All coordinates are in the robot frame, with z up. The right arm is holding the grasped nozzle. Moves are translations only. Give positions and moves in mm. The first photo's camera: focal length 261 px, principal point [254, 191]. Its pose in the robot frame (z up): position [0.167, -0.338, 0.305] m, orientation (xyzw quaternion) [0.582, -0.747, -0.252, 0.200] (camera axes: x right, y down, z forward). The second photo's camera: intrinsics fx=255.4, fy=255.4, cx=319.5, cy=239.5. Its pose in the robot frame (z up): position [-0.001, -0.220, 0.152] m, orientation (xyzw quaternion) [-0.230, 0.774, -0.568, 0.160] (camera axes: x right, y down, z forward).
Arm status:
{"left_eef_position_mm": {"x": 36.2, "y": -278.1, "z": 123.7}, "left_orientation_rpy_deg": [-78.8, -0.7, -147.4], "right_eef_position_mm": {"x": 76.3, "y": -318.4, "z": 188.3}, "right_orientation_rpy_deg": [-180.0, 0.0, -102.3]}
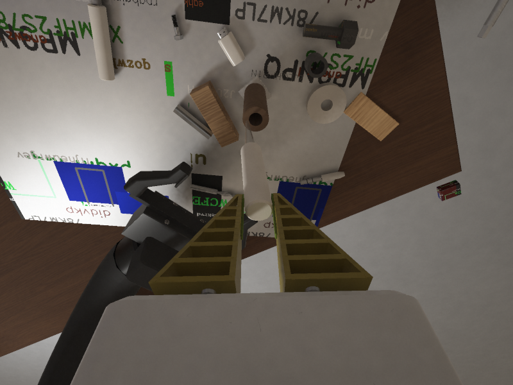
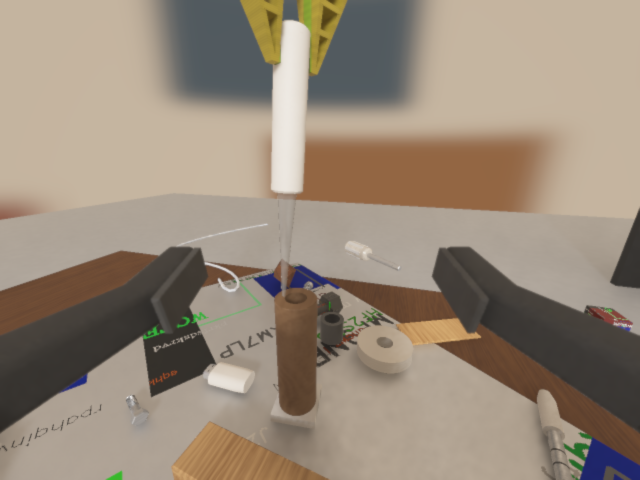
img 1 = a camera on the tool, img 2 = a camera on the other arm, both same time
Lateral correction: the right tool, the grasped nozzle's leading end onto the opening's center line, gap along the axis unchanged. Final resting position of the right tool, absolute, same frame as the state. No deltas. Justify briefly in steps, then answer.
Now at {"x": 76.3, "y": -318.4, "z": 188.3}
Move by {"x": -2.1, "y": -7.6, "z": 0.0}
x: 76.3 - 2.1 = 74.2
y: -318.4 - 7.6 = -326.0
z: 188.3 + 0.0 = 188.3
Answer: {"x": 74.2, "y": -326.0, "z": 188.3}
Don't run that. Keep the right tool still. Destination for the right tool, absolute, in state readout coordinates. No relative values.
{"x": 76.3, "y": -318.4, "z": 188.3}
